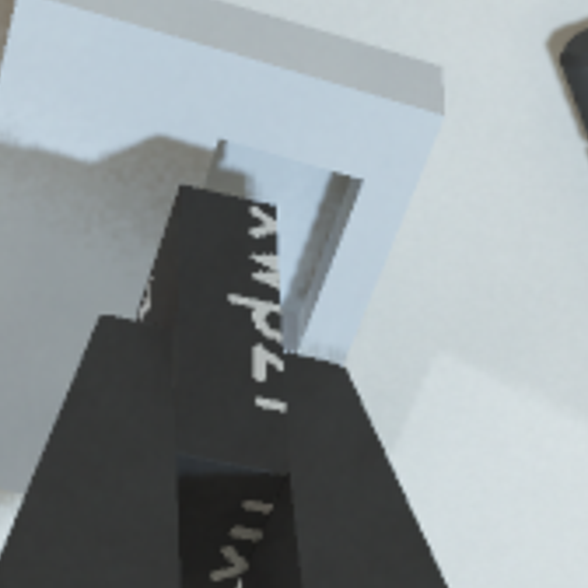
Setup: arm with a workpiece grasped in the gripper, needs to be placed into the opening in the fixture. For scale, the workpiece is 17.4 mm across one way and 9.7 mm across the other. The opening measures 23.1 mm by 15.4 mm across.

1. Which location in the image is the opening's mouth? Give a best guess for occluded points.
x=259, y=250

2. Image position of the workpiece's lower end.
x=204, y=260

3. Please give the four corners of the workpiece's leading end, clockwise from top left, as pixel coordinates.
x=180, y=182, x=276, y=204, x=226, y=332, x=136, y=313

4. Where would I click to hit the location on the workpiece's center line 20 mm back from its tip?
x=203, y=398

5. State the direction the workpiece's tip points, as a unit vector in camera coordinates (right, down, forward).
[-0.01, -0.70, 0.72]

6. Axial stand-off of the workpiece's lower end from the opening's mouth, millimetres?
8.3 mm

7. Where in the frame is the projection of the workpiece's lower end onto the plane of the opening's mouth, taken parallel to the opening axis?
x=210, y=217

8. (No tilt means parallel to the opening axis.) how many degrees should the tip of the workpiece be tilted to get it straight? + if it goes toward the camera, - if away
-5.9°

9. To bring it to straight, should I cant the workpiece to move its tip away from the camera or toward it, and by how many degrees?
Tip away from the camera, 5.9°

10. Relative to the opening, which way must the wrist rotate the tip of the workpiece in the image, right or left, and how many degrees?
Right, 5.3 degrees

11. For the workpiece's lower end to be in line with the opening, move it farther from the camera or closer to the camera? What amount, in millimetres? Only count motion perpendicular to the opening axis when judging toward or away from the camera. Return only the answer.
3.3 mm farther

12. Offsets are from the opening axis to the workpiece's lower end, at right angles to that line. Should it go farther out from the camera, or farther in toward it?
Farther out from the camera, 3.3 mm.

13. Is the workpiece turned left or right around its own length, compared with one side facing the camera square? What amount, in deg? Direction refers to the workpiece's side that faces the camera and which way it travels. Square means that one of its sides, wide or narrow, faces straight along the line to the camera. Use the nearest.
15.5° right
